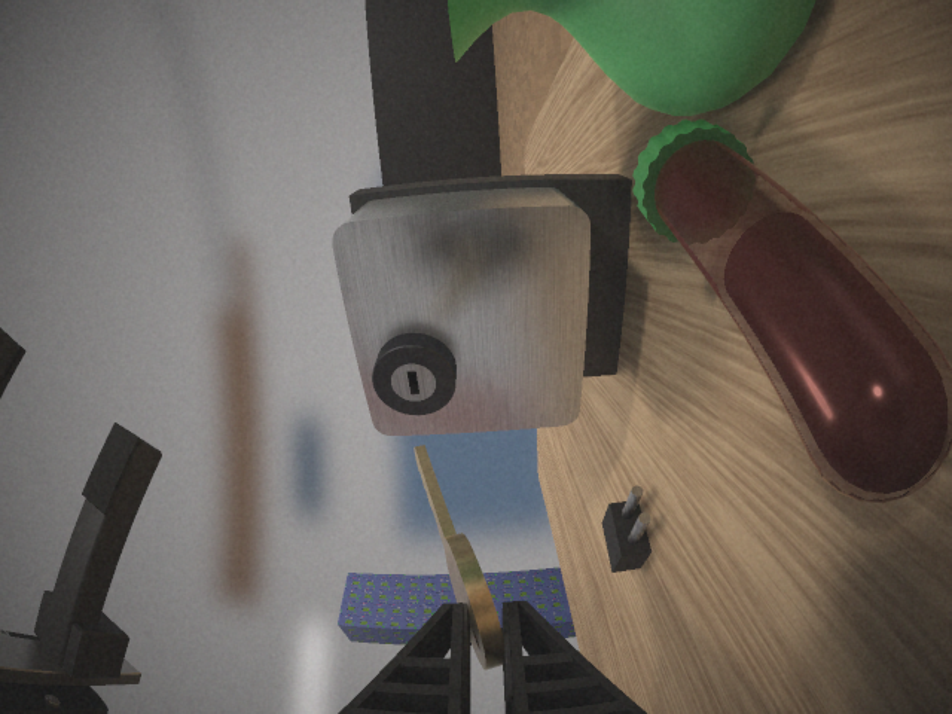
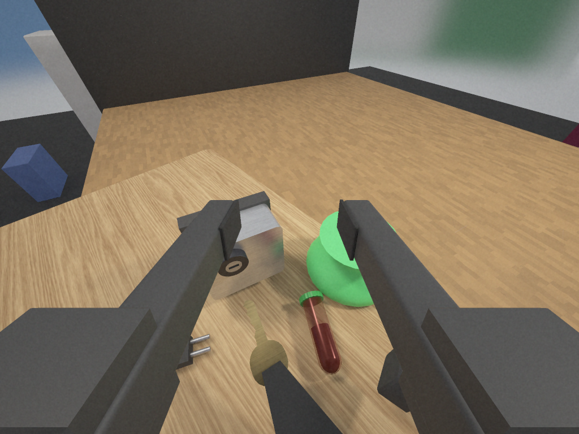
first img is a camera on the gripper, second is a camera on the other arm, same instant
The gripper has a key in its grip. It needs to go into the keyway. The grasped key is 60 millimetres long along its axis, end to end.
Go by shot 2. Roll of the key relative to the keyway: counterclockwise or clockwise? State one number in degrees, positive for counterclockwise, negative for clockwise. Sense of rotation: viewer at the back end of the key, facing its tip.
-2
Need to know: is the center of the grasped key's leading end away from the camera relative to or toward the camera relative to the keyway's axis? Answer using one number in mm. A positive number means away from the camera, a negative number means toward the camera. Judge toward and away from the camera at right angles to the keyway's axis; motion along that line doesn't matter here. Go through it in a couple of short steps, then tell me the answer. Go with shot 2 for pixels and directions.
Shot 2: tip at (246, 300), keyway at (233, 266)
Shot 1: tip at (419, 450), keyway at (413, 383)
Let g be the gap along the axis, d the offset away from shot 2's camera, and s the offset to the right in shot 2
s ≈ 0.2 mm
In shot 2 it looks 29.7 mm out along the axis: 0.82 g + 0.57 d = 29.7
In shot 1 it looks 4.8 mm across the axis (right is positive): 0.95 d - 0.31 s = 4.8
Solving: g = 32.7 mm, d = 5.1 mm
So: 5.1
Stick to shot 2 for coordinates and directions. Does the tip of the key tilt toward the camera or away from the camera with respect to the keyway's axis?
toward
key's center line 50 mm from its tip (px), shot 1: (478, 617)
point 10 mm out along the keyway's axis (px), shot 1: (409, 401)
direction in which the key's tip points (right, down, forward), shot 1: [-0.31, -0.47, 0.83]
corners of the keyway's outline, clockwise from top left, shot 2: (228, 267), (238, 263), (239, 265), (229, 269)
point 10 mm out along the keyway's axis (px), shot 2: (237, 275)
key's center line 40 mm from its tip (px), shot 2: (265, 352)
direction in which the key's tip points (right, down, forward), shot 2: [-0.42, -0.81, 0.40]
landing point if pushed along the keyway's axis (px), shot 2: (235, 269)
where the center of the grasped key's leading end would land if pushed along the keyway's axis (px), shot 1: (428, 381)
